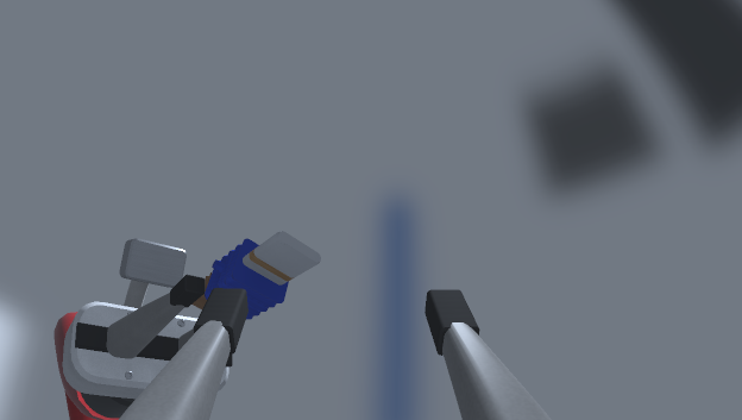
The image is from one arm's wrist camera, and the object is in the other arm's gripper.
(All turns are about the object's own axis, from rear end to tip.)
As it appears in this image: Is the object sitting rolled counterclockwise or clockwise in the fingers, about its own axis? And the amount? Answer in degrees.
18.2° clockwise
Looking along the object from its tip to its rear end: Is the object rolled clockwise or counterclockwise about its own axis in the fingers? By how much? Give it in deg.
18.2° clockwise
